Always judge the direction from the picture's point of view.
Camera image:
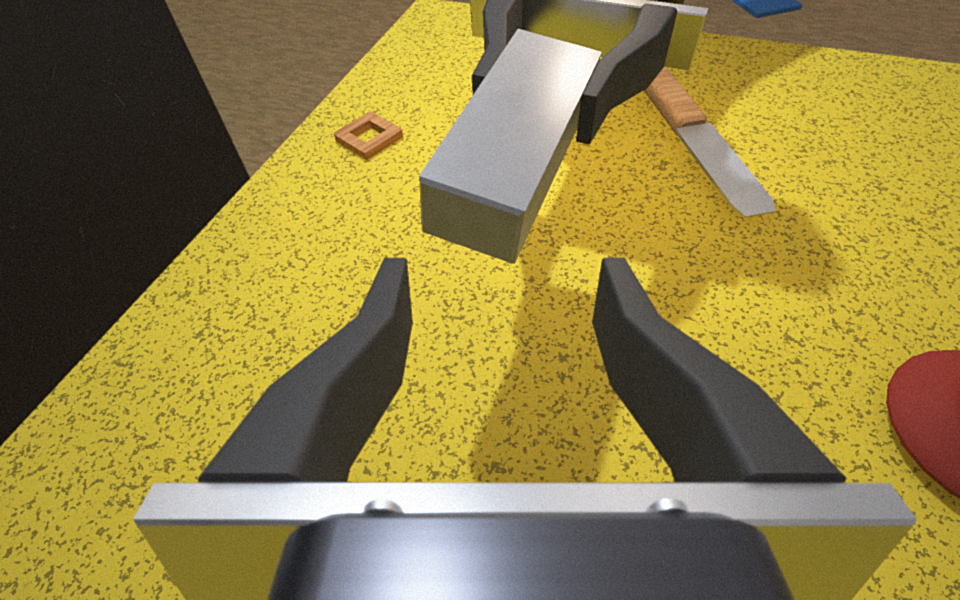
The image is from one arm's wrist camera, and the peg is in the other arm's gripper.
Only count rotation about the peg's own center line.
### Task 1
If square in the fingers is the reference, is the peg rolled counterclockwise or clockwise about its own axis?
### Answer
Clockwise
